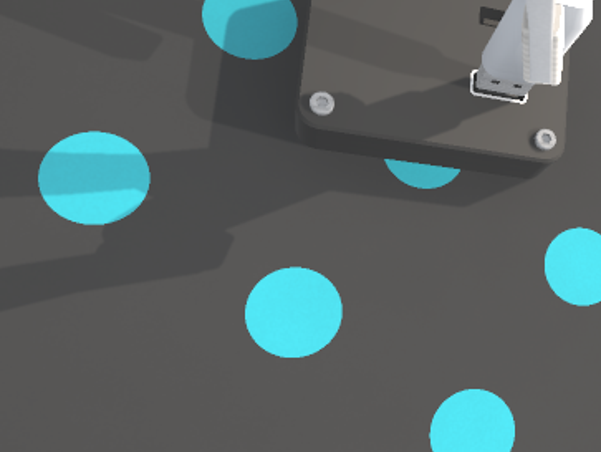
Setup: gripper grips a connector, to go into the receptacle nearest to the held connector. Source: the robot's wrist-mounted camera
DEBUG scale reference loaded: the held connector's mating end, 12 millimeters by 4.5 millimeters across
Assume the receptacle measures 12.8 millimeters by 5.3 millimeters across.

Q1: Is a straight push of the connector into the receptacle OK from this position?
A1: Yes. It's lined up and straight, so push it straight in.

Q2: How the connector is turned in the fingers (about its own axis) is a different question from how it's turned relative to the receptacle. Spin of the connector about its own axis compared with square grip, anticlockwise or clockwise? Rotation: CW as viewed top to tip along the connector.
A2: Anticlockwise
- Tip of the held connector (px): [501, 83]
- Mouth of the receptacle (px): [499, 86]
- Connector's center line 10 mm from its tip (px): [511, 68]
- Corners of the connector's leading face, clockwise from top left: [477, 70], [525, 79], [524, 96], [475, 88]
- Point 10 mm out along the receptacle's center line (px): [509, 71]
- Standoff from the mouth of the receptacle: 2.0 mm
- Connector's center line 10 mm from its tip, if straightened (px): [511, 68]
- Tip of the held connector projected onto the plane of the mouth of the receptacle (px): [499, 86]
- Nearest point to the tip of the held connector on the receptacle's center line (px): [501, 83]
